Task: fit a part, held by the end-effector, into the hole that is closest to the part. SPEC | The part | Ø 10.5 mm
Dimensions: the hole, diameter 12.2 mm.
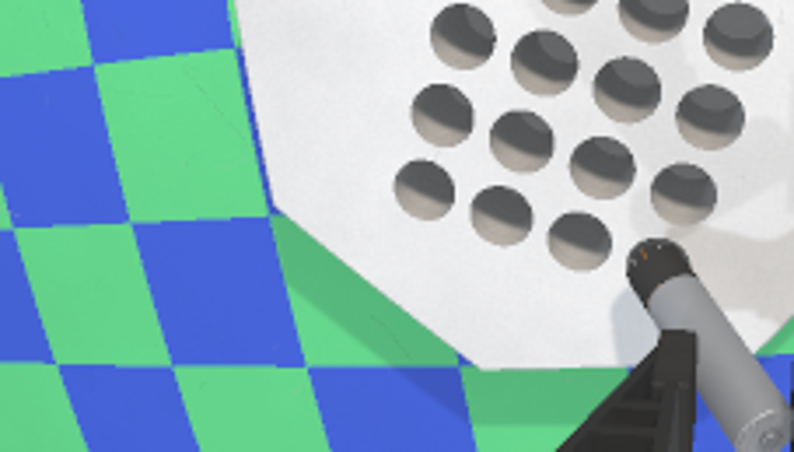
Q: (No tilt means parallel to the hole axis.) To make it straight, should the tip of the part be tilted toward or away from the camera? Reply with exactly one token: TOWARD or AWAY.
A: AWAY

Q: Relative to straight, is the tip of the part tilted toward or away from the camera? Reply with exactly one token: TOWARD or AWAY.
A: TOWARD

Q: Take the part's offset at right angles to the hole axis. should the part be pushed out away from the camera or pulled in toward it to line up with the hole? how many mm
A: pushed out away from the camera, 4.6 mm

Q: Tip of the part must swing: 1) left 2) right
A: 2

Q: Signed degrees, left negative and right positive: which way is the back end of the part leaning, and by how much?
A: +30°

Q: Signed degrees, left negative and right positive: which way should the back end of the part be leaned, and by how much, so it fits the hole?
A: -30°
